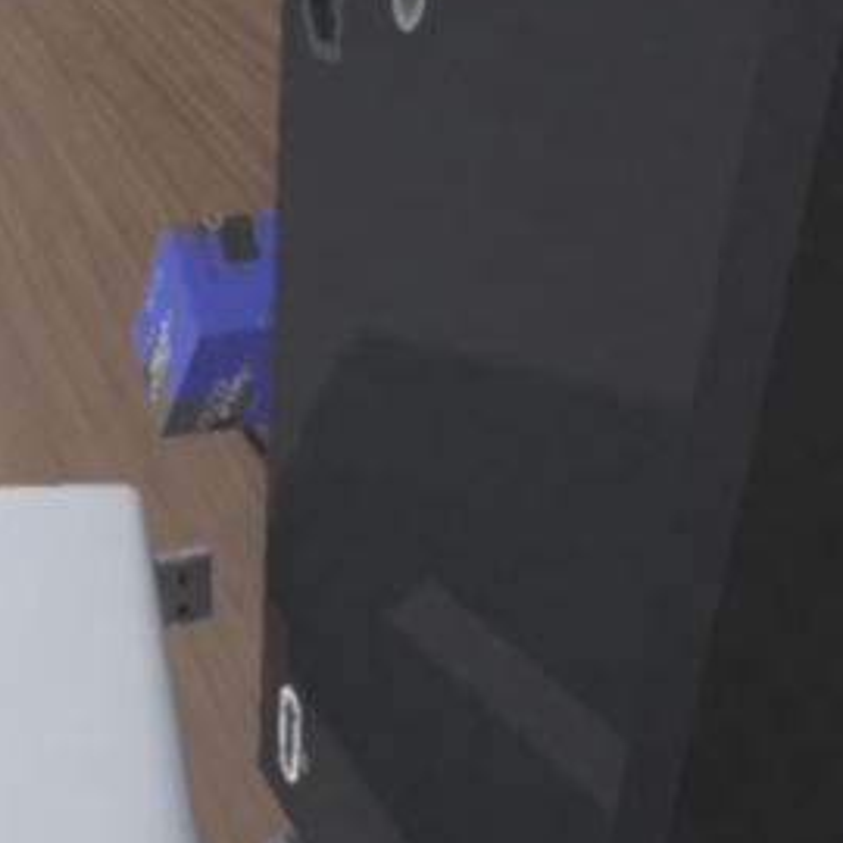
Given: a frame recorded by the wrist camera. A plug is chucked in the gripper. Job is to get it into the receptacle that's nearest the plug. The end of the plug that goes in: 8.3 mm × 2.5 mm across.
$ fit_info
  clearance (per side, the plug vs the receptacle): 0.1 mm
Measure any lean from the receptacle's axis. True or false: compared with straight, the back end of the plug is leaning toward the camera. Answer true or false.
true
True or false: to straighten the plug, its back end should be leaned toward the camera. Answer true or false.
false
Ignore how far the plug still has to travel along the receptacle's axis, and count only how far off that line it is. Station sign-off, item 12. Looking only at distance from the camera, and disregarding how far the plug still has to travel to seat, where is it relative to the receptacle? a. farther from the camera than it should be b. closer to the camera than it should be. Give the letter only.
a
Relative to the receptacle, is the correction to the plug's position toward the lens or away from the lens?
Toward the lens
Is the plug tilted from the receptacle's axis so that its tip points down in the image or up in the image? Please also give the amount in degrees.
Up, 3.2 degrees
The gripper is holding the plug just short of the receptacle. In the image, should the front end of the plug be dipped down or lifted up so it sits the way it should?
down
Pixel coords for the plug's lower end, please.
(208, 582)
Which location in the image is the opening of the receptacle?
(289, 734)
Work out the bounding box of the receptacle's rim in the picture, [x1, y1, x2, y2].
[283, 694, 296, 773]
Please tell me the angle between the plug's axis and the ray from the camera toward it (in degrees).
69.6 degrees
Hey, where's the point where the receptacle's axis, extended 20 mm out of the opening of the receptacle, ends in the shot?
(80, 770)
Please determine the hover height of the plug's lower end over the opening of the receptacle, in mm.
3.5 mm
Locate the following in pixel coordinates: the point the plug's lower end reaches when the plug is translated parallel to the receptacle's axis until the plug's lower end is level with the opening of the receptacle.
(243, 576)
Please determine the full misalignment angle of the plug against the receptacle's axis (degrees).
5.5 degrees
